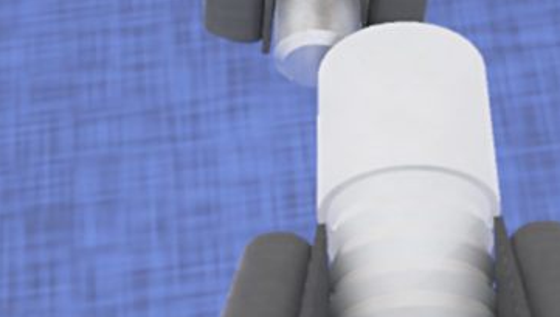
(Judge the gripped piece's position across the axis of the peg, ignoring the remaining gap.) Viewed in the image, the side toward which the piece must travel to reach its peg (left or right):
Left
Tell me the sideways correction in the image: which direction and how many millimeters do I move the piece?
Left, 10.4 mm
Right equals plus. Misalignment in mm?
10.4 mm
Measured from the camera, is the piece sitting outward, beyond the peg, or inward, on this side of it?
Outward
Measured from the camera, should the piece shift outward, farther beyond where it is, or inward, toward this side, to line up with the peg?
Inward
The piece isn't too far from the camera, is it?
Yes, it is.
